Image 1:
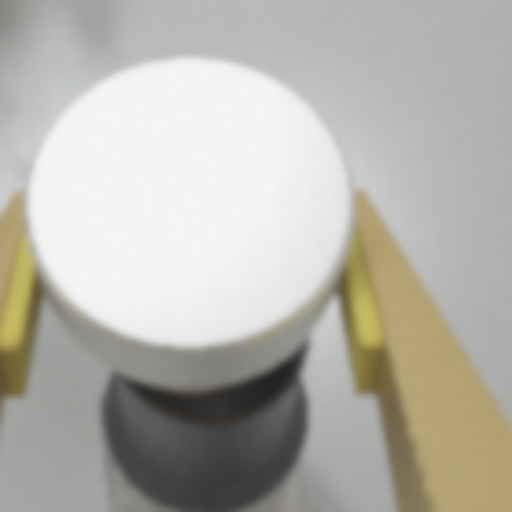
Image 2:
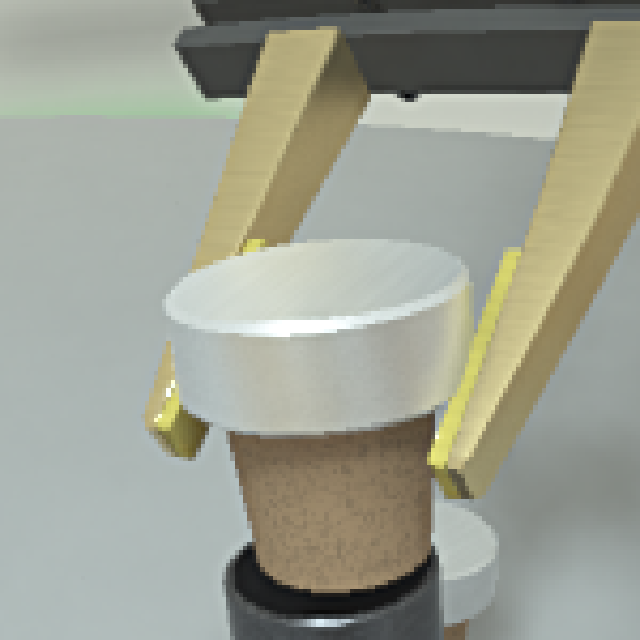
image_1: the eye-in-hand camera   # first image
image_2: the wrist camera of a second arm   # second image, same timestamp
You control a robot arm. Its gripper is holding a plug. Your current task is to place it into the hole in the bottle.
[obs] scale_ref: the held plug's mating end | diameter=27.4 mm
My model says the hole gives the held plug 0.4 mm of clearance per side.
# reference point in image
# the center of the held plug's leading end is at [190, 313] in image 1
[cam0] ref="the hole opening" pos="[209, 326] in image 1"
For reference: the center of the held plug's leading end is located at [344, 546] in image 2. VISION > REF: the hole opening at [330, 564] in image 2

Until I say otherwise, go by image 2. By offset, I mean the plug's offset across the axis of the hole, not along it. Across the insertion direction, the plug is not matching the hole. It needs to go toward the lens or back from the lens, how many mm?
Back from the lens, 2.1 mm.
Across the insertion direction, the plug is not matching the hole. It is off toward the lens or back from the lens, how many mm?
Toward the lens, 2.1 mm.
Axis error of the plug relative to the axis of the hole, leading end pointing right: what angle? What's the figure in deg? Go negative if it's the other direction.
0
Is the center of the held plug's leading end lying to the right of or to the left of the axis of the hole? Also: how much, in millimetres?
right, 2.1 mm
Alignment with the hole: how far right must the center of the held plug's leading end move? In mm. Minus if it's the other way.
-2.1
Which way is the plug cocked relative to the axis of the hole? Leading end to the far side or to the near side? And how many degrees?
0°
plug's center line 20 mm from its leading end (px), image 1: [189, 258]
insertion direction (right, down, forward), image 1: [-0.01, 0.48, 0.88]
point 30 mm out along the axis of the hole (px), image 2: [308, 363]
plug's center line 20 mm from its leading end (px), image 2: [330, 411]
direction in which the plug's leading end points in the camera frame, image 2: [0.14, 0.86, 0.50]
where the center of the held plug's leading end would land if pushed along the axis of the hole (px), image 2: [346, 570]
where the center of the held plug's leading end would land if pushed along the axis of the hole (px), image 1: [190, 322]
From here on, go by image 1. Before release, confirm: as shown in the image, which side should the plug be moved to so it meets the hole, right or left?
Right
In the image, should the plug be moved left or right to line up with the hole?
Right
